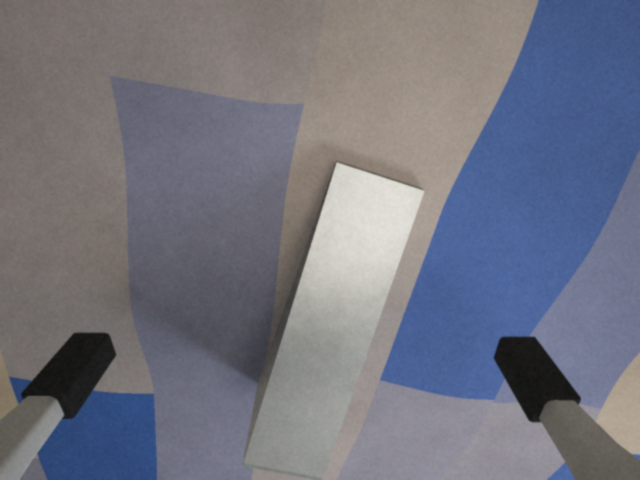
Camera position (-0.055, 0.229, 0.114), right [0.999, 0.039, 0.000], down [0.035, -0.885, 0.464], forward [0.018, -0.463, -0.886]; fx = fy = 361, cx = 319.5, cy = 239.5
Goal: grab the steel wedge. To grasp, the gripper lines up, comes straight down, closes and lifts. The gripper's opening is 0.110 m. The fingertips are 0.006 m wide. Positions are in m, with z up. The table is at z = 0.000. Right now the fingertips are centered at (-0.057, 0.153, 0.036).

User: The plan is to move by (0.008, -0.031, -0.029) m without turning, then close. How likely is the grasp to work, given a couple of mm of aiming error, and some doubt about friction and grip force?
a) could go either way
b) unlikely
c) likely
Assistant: c

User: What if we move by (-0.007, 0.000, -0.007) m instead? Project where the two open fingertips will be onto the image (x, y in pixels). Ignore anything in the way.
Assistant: (101, 326) and (461, 329)

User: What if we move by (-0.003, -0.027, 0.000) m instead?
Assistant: (123, 407) and (463, 410)

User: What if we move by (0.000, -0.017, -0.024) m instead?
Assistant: (157, 330) and (455, 333)

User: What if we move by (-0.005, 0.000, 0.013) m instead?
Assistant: (71, 379) and (499, 383)
